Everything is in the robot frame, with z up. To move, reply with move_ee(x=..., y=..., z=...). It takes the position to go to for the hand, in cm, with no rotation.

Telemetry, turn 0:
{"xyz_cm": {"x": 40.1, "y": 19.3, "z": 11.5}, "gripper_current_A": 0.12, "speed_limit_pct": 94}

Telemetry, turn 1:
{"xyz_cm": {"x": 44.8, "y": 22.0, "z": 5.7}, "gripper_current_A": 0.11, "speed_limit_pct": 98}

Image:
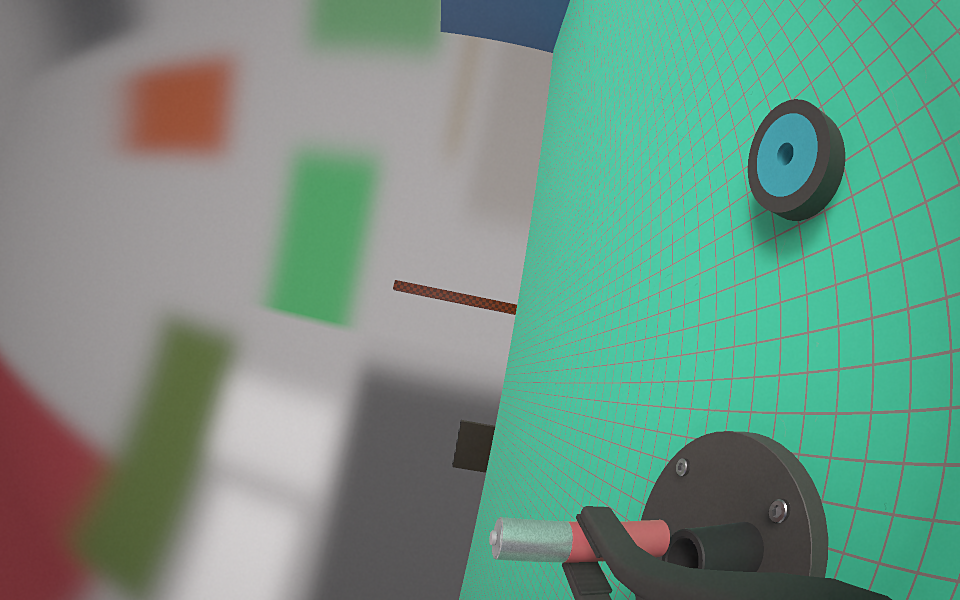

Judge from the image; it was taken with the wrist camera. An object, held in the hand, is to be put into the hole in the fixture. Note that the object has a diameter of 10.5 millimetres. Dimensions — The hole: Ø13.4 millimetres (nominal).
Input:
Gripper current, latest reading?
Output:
0.11 A
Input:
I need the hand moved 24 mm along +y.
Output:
move_ee(x=44.8, y=24.4, z=5.7)
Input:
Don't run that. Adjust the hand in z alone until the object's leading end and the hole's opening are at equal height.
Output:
move_ee(x=44.8, y=22.0, z=5.3)
